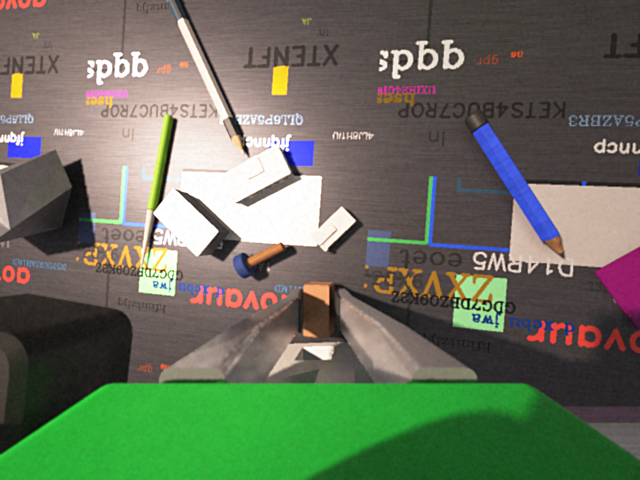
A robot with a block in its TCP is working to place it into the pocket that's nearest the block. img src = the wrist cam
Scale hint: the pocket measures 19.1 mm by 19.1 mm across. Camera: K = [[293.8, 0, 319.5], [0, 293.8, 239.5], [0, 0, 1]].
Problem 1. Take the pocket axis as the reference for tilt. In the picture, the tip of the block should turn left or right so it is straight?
right

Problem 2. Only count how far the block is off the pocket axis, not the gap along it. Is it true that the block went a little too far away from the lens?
Yes

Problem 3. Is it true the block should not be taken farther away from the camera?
Yes

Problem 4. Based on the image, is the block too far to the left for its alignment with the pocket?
No

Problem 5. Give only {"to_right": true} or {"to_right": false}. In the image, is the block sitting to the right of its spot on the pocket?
{"to_right": true}

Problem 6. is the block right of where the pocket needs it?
yes
